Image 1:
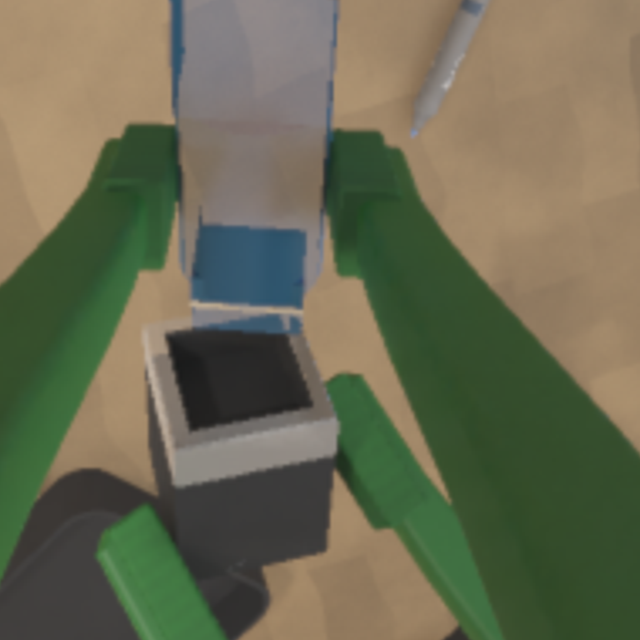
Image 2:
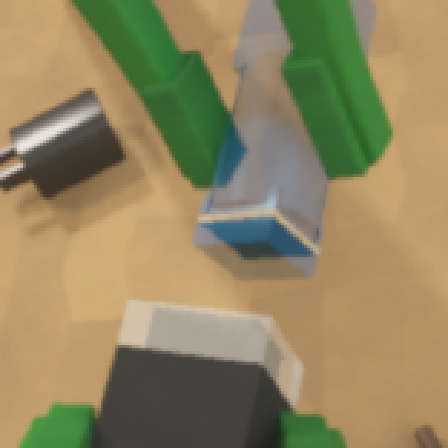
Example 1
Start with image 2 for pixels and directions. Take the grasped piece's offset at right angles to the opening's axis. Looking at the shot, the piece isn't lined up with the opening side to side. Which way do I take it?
Left
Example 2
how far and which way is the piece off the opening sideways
2 mm right
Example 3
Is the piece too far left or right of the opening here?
right
